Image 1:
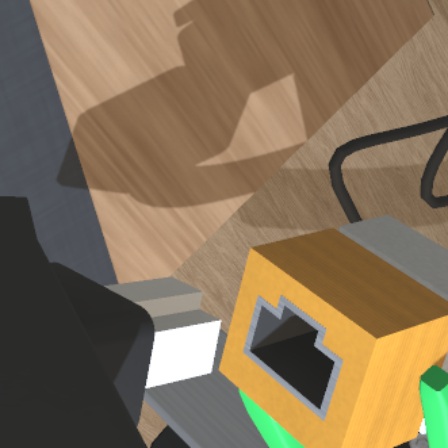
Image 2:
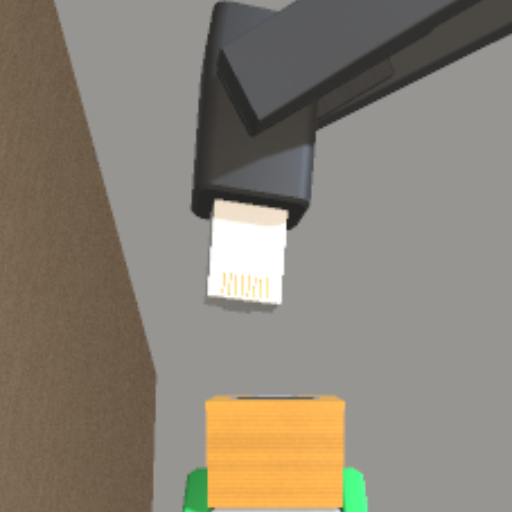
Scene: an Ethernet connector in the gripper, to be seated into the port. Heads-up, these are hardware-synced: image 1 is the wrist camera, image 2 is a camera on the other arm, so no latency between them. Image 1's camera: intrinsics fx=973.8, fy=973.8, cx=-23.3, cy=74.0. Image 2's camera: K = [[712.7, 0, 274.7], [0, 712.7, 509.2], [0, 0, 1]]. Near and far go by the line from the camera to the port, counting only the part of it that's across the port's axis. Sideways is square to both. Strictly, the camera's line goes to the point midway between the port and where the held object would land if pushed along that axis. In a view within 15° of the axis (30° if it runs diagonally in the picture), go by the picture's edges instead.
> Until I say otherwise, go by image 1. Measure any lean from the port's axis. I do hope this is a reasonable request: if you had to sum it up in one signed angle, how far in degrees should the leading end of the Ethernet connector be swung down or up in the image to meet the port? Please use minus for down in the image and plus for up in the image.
+3°
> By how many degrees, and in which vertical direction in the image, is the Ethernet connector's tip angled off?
3° down
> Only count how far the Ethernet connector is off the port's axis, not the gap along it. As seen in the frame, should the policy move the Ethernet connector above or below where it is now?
Below
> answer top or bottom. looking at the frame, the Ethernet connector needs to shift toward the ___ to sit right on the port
bottom
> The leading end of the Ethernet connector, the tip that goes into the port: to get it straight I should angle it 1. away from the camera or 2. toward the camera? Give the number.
2
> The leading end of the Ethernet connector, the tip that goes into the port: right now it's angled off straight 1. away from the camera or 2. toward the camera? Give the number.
1
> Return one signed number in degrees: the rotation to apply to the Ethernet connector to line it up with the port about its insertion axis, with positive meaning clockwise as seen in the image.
11
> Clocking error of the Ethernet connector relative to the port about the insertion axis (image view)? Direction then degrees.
CCW 11 deg
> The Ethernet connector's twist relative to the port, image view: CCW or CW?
CCW
